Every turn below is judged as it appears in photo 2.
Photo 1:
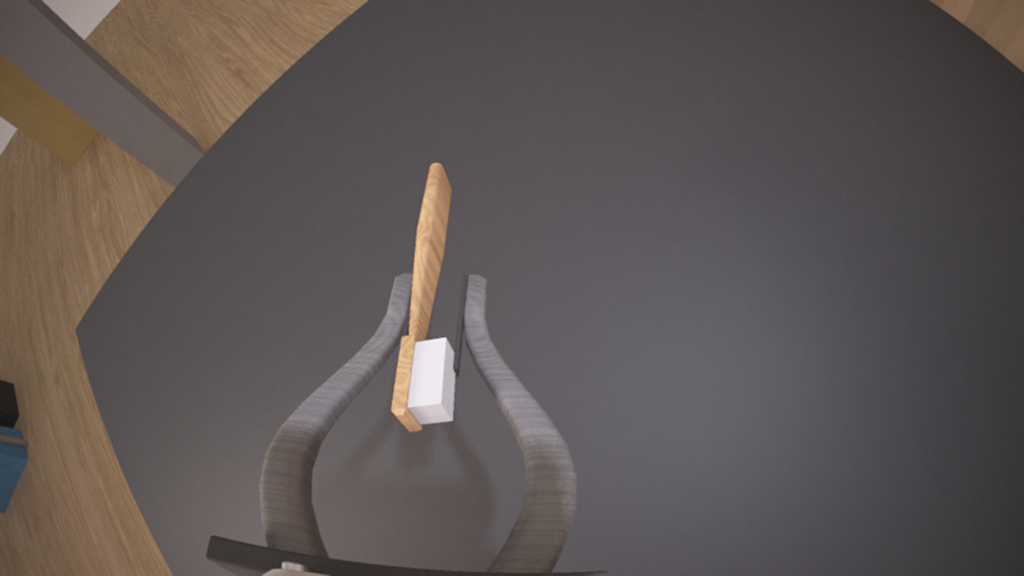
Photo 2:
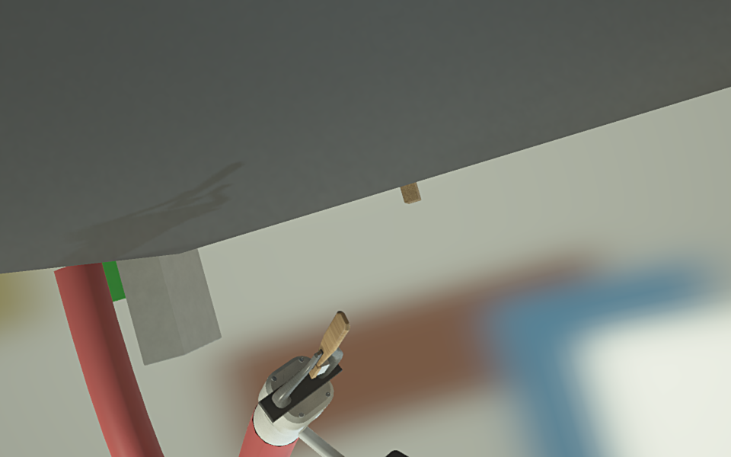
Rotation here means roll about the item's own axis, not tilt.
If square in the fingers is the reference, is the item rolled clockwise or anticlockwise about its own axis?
clockwise
